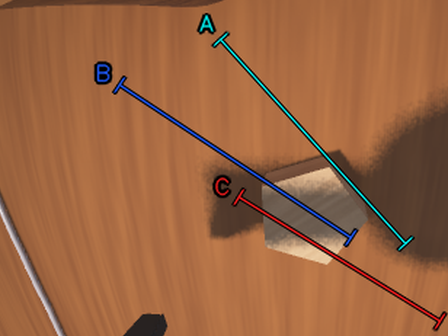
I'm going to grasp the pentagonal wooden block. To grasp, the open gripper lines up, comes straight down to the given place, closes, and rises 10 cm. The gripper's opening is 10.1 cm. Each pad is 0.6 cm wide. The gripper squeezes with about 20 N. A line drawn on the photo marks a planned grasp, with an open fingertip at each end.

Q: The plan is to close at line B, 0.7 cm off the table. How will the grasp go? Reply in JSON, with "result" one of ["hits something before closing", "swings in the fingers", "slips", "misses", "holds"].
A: {"result": "holds"}
